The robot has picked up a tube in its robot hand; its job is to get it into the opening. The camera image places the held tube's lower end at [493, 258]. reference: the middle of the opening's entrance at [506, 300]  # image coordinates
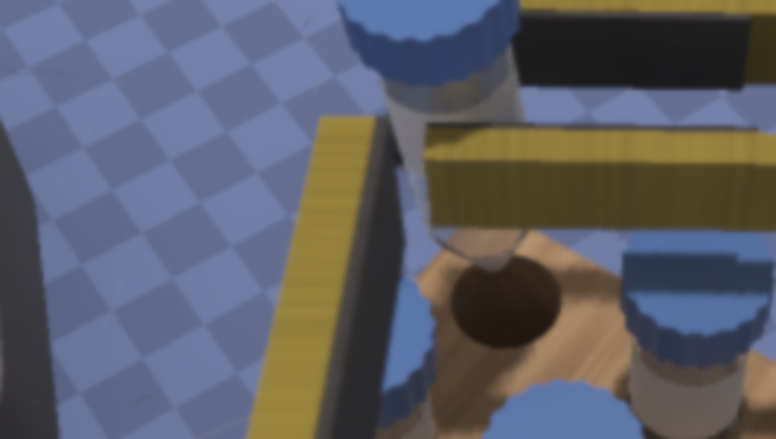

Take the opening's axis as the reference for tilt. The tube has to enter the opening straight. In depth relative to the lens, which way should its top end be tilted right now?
Away from the lens
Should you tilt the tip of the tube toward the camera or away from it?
toward
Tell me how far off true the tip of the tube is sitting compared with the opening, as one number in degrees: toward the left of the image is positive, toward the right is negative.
-5°
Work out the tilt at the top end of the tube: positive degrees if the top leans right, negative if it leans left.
-5°
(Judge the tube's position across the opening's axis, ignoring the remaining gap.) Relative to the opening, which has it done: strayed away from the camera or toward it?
toward
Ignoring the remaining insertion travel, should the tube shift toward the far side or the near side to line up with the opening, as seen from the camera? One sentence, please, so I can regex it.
It should shift toward the far side.
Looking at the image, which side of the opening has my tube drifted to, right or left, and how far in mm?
Left, 1.6 mm
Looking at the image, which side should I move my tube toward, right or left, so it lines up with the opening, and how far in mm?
Right, 1.6 mm
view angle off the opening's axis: 32 deg
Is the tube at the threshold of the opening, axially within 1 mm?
no
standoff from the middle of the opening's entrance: 18.7 mm
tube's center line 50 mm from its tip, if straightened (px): [479, 50]
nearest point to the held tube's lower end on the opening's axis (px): [502, 237]
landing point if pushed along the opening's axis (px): [498, 321]
